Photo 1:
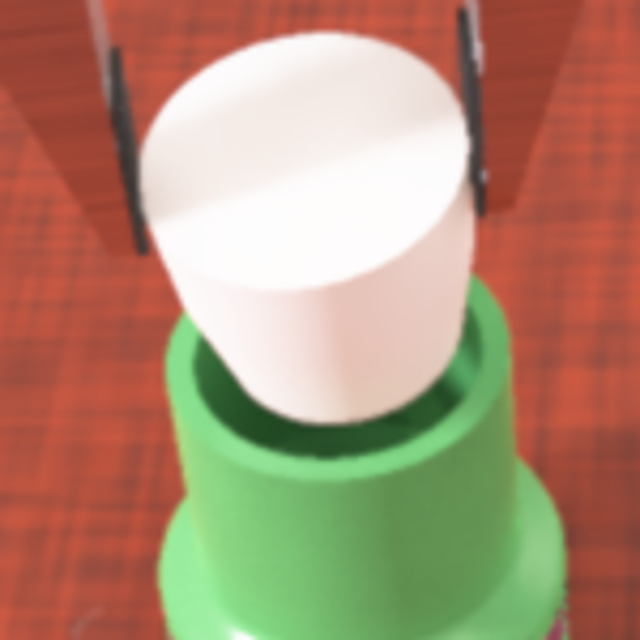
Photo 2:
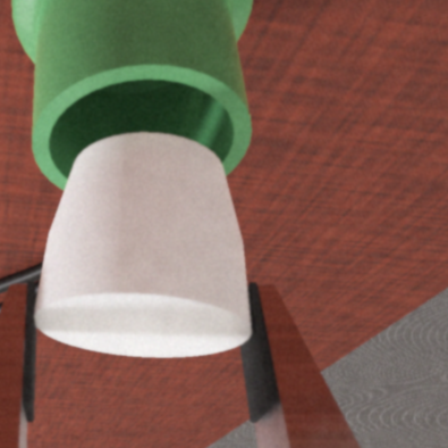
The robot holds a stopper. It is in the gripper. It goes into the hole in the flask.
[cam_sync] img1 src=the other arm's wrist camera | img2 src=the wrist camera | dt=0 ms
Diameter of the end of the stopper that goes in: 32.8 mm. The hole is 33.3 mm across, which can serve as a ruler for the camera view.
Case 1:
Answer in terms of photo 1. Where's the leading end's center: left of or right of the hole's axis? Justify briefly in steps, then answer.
Leading end at [344, 326], hole at [337, 353]
Gap along the axis ≈ 5.3 mm
Pushed straight in, it lands at [348, 360]
Its miss has a component of 10.0 px right
Scale that way ≈ 8.78 px/mm
Offset = 10.0 / 8.78 = 1.1 mm
Answer: Right
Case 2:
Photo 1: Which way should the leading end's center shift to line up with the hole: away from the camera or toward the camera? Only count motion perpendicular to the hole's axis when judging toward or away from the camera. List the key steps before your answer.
Photo 1: leading end at [344, 326], hole at [337, 353]
Photo 2: leading end at [147, 174], hole at [140, 146]
Let g be the gap along the axis, d the offset away from photo 1's camera, and s the offset to the right in photo 1
s ≈ 1.1 mm
In photo 1 it looks 2.8 mm out along the axis: 0.71 g + 0.7 d = 2.8
In photo 2 it looks 5.0 mm out along the axis: 0.78 g - 0.62 d + 0.09 s = 5.0
Solving: g = 5.2 mm, d = -1.3 mm
Answer: Away
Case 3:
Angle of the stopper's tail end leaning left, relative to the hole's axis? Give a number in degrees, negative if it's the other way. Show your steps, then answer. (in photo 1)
Leading end at [344, 326]
20 mm back along its center line: [315, 212]
If it were straight, that would be at [329, 193]
The difference has a component of 16.4 px left
At about 9.35 px/mm, that's 16.4 / 9.35 = 1.8 mm
Its tail end leans asin(1.8 / 20) = 5° that way, so its leading end points right
Answer: 5
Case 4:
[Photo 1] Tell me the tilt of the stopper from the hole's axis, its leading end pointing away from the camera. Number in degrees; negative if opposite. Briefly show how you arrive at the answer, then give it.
If it were straight, the stopper would be seen about 46° from end-on
It's seen about 39° from end-on
Its tail end leans 46 - 39 = 7° toward the camera, so its leading end points away from the camera
Answer: 7
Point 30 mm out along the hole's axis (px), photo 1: [314, 153]
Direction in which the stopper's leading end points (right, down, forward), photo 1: [0.16, 0.56, 0.81]
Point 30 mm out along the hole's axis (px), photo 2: [150, 295]
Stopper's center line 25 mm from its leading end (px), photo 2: [141, 307]
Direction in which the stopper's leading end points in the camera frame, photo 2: [0.09, -0.92, 0.39]
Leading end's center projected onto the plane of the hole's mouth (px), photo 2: [145, 151]
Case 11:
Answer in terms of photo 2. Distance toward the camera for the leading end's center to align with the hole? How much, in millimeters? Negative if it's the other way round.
1.5
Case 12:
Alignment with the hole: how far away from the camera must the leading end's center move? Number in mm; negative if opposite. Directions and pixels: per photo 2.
-1.5
